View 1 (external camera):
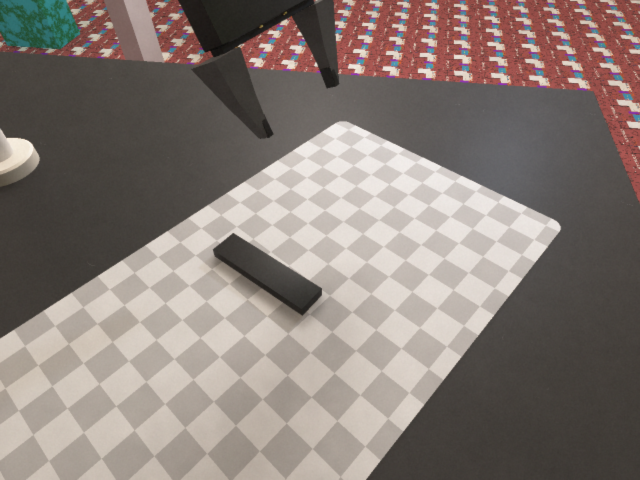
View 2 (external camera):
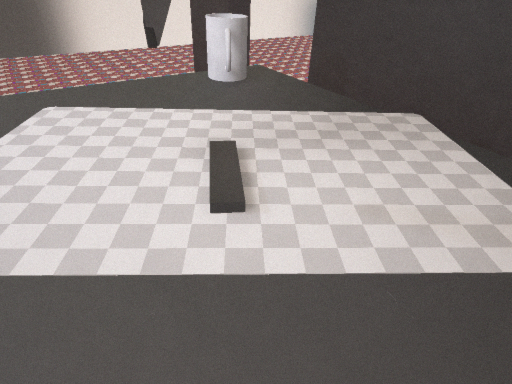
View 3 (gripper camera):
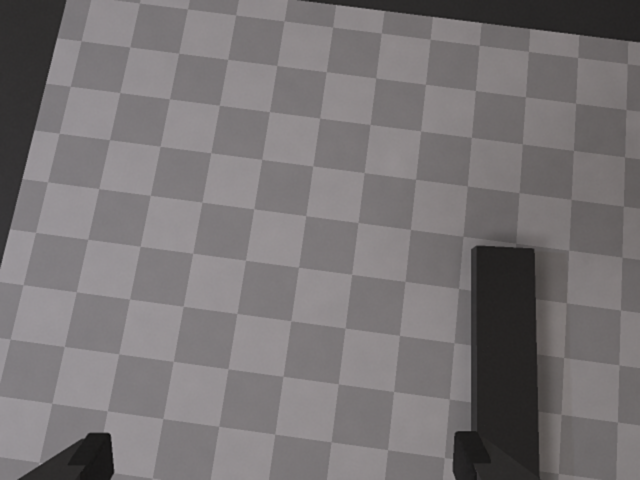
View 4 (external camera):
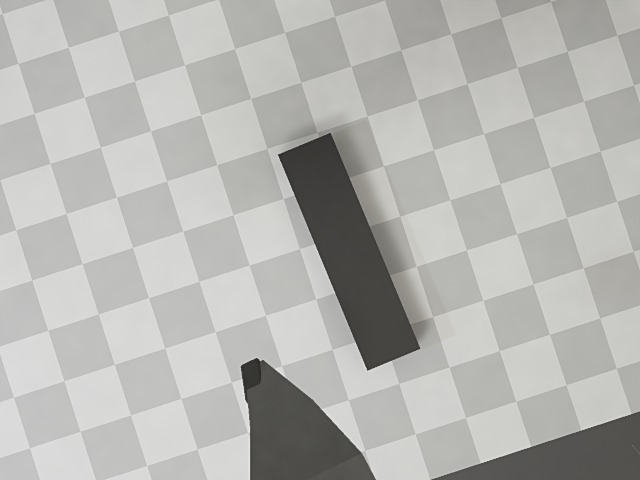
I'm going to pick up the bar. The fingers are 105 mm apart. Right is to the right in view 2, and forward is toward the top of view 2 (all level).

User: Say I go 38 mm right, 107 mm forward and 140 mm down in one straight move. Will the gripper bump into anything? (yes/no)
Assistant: yes
